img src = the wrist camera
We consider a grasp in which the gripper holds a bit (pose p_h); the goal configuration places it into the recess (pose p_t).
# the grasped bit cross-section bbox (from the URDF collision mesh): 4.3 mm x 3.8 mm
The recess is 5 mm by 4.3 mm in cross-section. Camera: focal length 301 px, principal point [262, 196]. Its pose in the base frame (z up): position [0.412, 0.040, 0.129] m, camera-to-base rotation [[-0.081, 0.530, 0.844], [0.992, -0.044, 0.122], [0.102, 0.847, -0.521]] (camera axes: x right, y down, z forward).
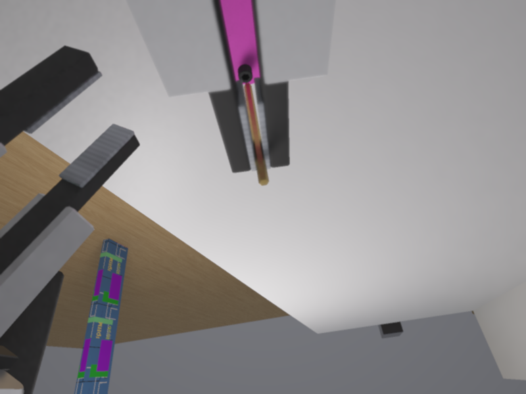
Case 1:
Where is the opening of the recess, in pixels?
[245, 77]
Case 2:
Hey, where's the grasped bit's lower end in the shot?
[247, 85]
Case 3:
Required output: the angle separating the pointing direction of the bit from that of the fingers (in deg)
81
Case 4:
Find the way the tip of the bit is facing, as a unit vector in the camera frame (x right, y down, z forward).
[-0.12, -0.75, 0.65]
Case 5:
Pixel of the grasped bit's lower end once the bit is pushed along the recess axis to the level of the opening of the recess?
[246, 77]
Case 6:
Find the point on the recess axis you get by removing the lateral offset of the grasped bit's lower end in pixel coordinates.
[246, 85]
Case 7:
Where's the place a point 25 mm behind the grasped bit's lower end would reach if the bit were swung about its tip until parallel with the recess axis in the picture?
[251, 117]
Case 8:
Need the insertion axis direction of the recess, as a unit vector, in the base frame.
[0.00, 0.00, -1.00]
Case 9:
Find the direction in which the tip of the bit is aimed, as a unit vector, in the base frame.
[0.16, 0.00, -0.99]
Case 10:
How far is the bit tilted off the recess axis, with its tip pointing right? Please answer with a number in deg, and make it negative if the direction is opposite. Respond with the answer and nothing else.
-2
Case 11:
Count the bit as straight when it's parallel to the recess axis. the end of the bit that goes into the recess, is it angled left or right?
left
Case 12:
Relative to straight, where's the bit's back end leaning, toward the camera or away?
It's leaning toward the camera.
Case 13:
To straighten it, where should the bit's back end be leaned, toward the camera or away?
It should be leaned away from the camera.
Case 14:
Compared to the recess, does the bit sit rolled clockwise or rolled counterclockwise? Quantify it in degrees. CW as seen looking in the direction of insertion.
Hard to tell from this view: probably between 4 degrees clockwise and 32 degrees counterclockwise. A closer look or another angle would help.
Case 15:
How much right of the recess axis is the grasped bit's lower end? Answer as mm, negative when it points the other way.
0.6
